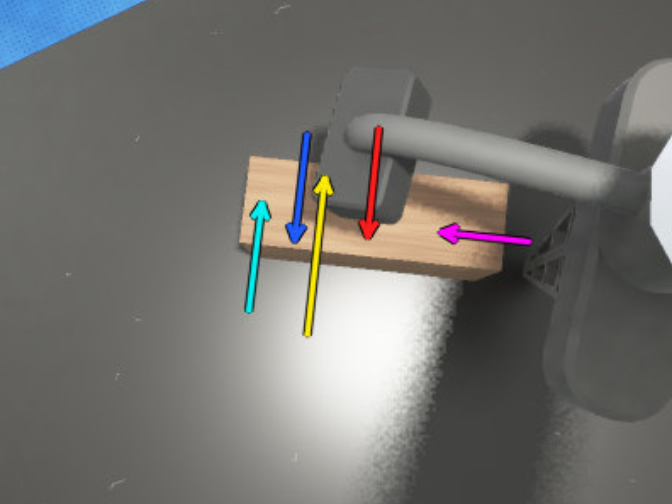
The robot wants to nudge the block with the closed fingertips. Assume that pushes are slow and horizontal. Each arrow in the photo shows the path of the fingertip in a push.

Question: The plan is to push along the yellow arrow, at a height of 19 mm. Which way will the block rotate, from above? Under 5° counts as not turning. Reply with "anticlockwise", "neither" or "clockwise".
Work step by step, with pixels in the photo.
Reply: The push goes from (307, 334) to (325, 178).
In the photo, it goes mostly up.
The center of mass is at (370, 223).
The push's line passes left of the center of mass.
Pushing up, left of the center of mass, turns it clockwise.
Answer: clockwise
